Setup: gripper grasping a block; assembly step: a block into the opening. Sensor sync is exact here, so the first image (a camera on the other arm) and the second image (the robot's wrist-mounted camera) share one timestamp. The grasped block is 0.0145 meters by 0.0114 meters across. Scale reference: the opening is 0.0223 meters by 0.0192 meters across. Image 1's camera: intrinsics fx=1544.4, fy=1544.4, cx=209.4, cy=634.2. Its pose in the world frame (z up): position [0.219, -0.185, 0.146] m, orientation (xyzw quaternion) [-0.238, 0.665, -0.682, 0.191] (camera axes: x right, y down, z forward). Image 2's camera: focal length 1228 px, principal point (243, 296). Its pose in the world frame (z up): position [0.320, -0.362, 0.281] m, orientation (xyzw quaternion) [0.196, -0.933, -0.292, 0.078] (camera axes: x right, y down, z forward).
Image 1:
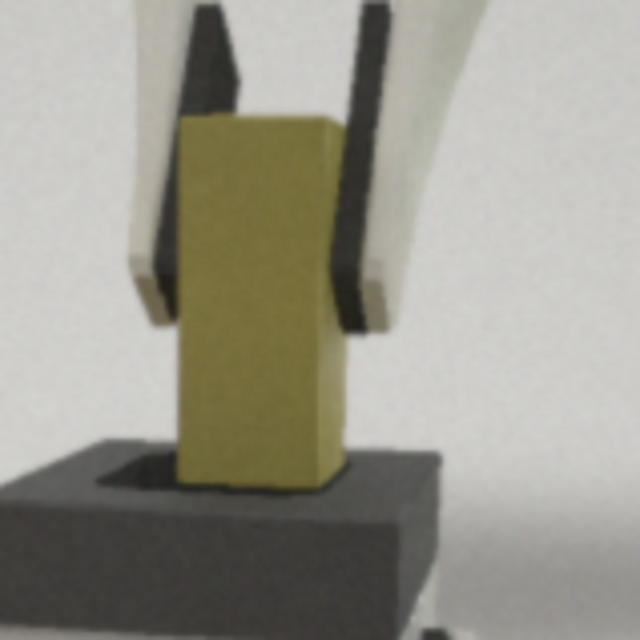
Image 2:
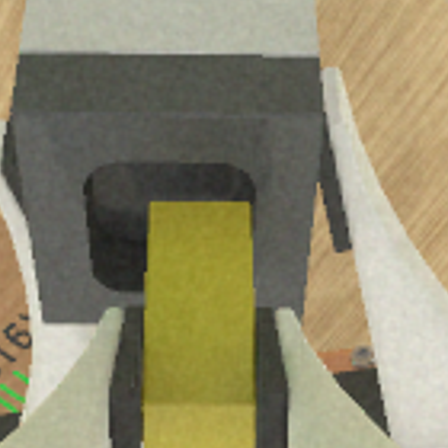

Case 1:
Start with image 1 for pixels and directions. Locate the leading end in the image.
(264, 474)

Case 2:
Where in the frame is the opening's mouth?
(228, 471)

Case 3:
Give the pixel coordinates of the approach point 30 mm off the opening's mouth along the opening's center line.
(233, 96)

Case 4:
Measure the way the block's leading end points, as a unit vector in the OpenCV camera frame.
[-0.01, 0.97, 0.25]

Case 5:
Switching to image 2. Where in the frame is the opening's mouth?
(170, 231)

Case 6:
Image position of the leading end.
(199, 243)

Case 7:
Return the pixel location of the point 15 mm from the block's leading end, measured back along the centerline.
(199, 345)

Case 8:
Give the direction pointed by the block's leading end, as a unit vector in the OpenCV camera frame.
[-0.02, -0.77, 0.64]

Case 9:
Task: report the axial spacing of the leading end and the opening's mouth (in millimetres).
0

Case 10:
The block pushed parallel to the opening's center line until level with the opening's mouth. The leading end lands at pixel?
(199, 242)

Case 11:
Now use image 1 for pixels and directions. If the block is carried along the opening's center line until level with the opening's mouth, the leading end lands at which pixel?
(264, 476)

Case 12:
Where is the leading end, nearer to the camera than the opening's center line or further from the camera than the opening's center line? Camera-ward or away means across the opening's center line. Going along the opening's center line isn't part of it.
Nearer

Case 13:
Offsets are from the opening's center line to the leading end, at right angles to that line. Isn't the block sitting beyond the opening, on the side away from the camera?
No

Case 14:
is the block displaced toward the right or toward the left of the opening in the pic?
toward the right

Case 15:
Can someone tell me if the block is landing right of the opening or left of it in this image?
It's landing right of it.

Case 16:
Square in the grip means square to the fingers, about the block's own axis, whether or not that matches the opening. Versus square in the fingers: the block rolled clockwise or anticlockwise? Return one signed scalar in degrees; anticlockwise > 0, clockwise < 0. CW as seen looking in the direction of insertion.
0.0

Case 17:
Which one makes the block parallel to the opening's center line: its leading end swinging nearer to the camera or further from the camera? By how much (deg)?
0.4 deg further

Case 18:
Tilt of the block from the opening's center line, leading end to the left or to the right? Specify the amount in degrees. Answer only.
0.0 deg

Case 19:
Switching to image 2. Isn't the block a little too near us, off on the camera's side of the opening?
No

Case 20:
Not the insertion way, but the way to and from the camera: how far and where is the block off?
2 mm too far from the camera
